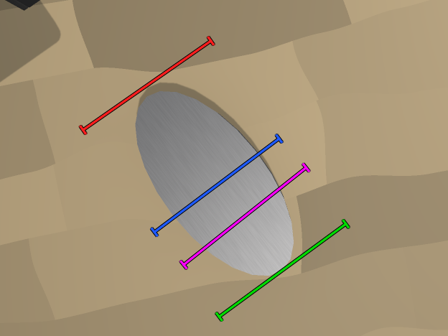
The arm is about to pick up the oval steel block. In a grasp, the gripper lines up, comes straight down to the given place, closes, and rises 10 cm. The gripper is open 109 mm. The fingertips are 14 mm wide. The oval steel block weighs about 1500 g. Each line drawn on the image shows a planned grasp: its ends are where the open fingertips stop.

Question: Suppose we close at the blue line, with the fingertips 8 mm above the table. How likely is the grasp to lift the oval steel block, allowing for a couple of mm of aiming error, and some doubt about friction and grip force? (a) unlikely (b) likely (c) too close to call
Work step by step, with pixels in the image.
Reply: Open fingertips: [154, 232] and [279, 138]
Way in: clear.
The fingers overlap it by 16 mm from their tips.
Width at the pads: 70 mm
Once gripped, the pads press on it head-on.
Weight: about 1500 g
Center of mass: [216, 182], 2 mm horizontally from the middle of where it's gripped
The pads can hold that.
Answer: b
